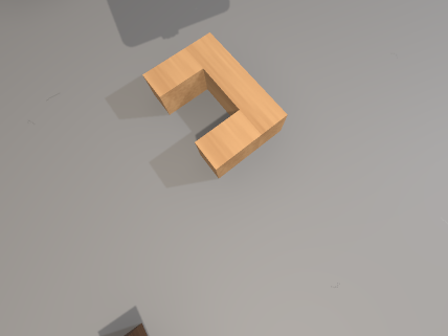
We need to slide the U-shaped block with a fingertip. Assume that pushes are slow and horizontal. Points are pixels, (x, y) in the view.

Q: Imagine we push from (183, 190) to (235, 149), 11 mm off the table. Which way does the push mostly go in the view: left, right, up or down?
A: right

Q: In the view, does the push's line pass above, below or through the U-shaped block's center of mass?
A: Below it

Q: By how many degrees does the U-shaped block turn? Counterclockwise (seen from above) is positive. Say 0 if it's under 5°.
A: 23
